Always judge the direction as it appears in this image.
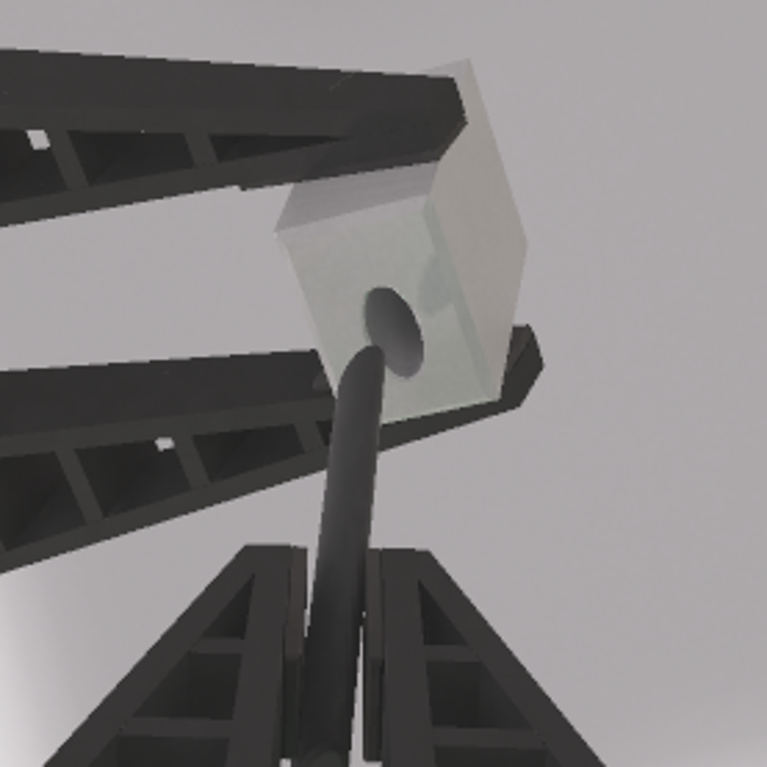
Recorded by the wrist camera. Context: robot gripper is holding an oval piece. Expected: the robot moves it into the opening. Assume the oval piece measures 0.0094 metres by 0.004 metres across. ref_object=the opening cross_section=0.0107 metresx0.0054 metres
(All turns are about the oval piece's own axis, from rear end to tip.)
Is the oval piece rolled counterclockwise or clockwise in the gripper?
clockwise

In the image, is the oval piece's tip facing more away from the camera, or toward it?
away
